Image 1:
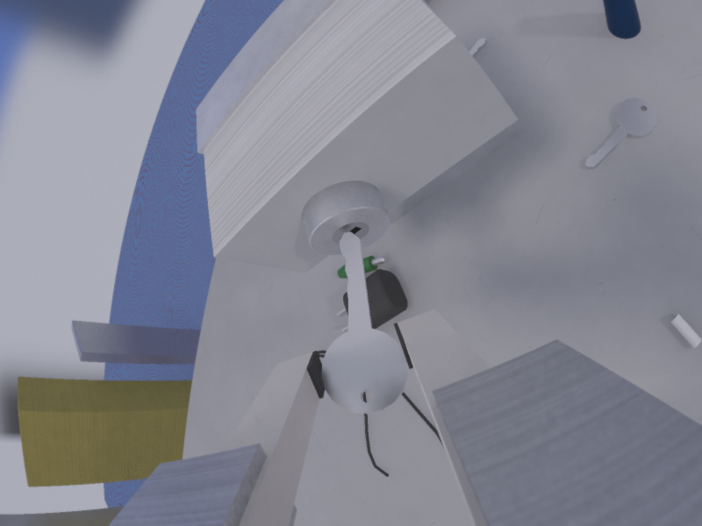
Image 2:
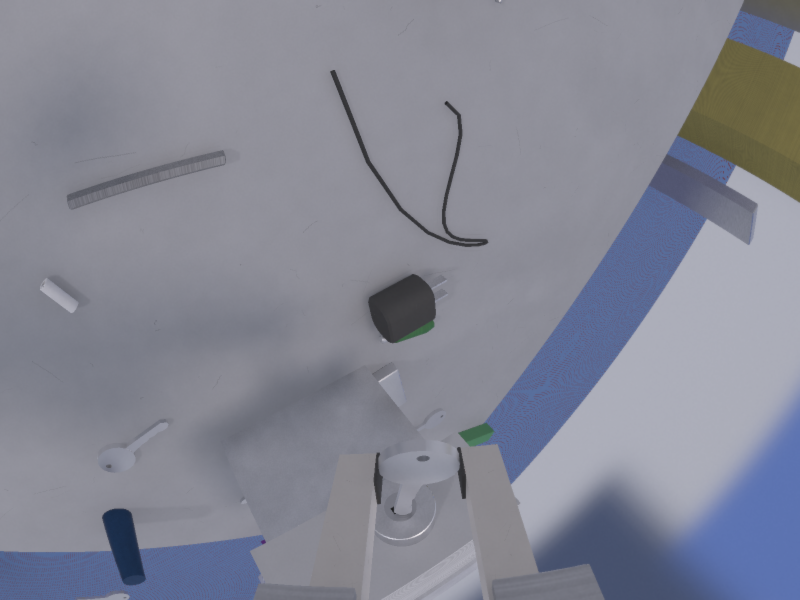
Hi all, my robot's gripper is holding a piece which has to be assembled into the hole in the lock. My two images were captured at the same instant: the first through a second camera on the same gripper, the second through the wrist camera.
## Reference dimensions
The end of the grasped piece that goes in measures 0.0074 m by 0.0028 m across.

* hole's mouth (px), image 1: (350,233)
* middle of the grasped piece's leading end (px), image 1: (348,234)
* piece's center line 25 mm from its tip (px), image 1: (356,305)
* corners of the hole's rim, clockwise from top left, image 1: (339,238), (355,226), (362,228), (346,240)
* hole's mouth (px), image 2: (400,506)
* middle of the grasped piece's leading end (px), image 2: (402,511)
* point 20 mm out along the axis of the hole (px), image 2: (396,489)
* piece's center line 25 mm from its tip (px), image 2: (410,488)
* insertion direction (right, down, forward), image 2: [0.06, 0.71, 0.70]
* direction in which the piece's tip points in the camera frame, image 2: [-0.12, 0.72, 0.69]
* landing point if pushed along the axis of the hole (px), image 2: (402,512)
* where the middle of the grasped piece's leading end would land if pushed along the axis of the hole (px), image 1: (346,230)

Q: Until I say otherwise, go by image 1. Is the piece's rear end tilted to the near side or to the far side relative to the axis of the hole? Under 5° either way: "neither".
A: neither

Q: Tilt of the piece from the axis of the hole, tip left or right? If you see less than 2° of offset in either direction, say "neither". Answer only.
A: right

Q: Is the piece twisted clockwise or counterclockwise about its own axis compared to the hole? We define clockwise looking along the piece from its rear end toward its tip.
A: clockwise

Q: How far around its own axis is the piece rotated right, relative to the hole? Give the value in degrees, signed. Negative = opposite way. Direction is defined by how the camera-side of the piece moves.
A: 32

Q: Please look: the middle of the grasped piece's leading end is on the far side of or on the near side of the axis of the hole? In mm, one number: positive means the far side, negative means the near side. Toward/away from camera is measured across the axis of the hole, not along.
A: -3

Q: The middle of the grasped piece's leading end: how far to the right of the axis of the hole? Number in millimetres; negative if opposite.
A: -1

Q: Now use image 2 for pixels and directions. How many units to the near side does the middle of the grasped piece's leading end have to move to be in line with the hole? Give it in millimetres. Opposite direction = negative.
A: -3

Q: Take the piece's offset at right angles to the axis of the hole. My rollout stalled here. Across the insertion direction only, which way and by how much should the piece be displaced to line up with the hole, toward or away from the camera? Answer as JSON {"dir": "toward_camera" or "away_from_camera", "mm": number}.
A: {"dir": "away_from_camera", "mm": 3}
